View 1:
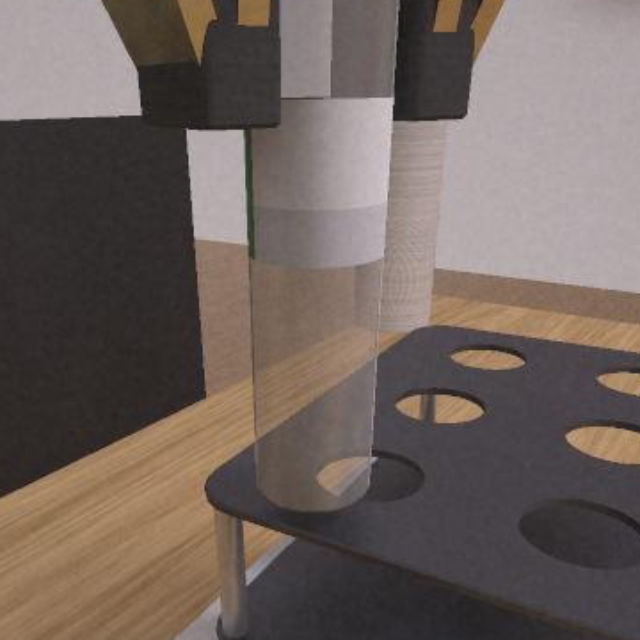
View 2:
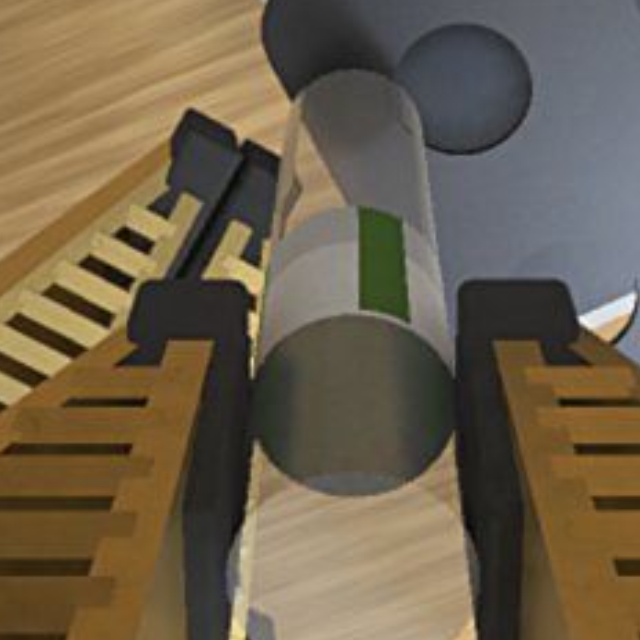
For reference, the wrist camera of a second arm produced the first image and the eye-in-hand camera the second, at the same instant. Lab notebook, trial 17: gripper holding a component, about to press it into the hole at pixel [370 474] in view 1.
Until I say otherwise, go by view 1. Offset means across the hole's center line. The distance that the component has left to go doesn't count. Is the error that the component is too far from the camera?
No

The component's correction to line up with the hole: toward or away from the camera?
Away

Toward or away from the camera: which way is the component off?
Toward the camera

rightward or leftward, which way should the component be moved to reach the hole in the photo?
rightward

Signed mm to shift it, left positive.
-9.4 mm
